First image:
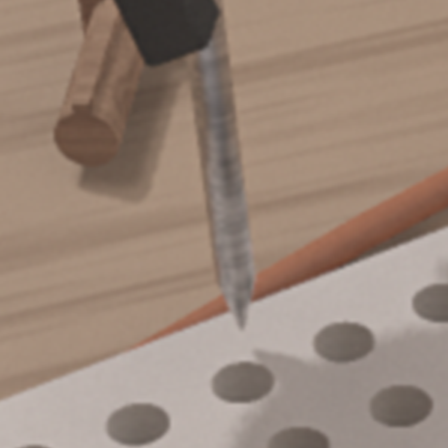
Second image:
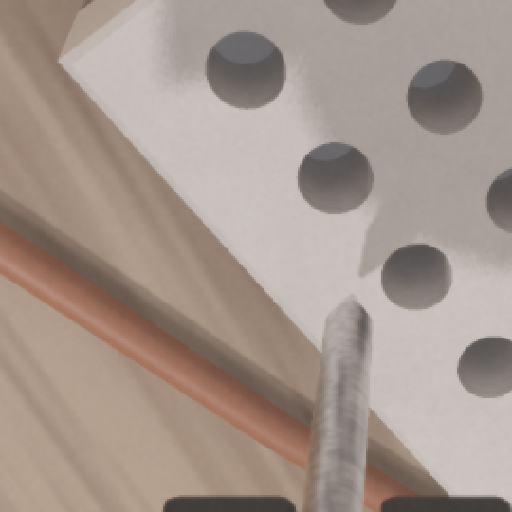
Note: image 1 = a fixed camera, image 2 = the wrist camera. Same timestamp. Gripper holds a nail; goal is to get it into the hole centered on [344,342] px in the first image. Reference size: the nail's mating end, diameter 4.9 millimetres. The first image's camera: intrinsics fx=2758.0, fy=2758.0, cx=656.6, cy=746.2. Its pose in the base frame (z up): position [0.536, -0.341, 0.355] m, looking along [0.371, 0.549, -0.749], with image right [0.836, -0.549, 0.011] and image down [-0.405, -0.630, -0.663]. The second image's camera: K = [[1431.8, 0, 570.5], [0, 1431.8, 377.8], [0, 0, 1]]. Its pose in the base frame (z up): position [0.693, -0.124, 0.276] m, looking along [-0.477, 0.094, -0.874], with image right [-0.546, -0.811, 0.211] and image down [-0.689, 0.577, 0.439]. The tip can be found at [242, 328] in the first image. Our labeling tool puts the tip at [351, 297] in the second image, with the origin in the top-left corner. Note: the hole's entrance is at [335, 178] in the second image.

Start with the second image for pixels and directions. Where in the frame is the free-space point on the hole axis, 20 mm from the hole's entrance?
[350, 248]
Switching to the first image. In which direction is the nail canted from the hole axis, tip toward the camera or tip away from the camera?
Toward
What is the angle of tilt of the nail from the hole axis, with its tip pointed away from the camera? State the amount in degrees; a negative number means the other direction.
-7
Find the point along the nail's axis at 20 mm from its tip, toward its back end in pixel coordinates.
[223, 184]
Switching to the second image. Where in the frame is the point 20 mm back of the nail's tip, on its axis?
[343, 386]
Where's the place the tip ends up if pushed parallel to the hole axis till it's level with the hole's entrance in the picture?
[349, 288]
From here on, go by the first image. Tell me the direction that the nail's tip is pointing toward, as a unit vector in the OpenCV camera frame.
[0.01, 0.74, 0.67]
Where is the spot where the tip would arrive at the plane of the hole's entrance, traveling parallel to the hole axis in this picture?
[244, 343]
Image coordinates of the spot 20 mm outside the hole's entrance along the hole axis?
[331, 210]
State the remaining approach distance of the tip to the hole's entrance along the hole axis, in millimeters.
2.5 mm
